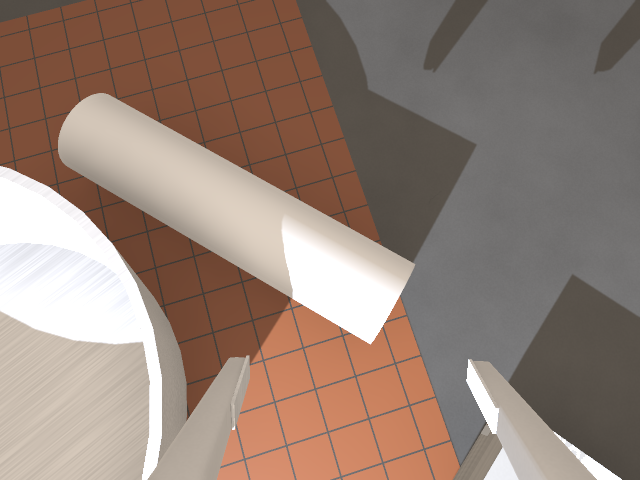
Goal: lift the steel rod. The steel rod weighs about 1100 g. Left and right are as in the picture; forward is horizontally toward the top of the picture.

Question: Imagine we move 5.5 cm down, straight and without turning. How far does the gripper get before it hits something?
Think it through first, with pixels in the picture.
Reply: Path of the gripper's tip: (358, 368) to (349, 370)
Height above the table: 6.7 cm to 1.2 cm
Nothing is in the way.
Answer: All the way

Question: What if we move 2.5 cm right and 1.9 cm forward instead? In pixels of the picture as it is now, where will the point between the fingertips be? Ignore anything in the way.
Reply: (444, 302)

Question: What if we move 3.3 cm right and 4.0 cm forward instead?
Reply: (465, 229)

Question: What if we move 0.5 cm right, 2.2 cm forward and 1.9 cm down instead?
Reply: (368, 300)

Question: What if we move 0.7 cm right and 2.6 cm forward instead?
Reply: (379, 277)

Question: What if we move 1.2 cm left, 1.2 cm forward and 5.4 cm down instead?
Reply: (319, 338)

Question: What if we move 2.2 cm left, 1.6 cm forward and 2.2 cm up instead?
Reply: (271, 298)

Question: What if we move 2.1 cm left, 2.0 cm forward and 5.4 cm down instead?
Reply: (296, 319)

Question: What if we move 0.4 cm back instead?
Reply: (360, 384)
